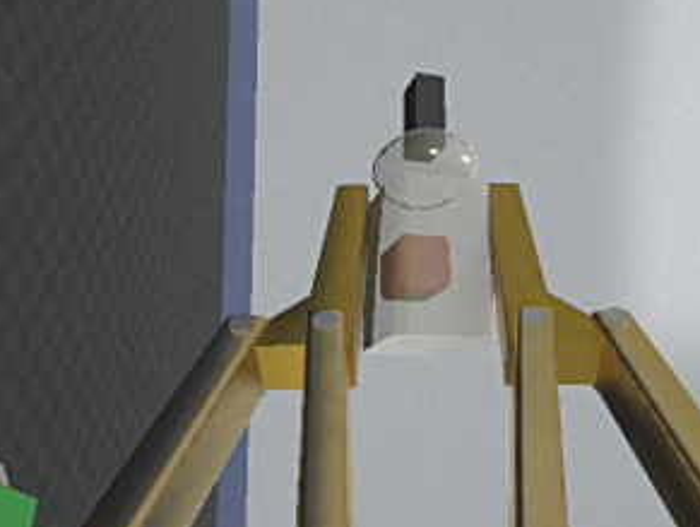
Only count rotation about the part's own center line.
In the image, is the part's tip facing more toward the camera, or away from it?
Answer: Away
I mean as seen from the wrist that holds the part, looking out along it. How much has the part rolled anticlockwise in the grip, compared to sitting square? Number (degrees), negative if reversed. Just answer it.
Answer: -19
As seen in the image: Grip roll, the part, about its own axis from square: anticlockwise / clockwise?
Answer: Clockwise
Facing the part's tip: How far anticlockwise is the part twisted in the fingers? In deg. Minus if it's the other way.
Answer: +19
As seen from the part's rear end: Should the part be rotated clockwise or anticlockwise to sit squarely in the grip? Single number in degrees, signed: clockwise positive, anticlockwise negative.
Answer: -19
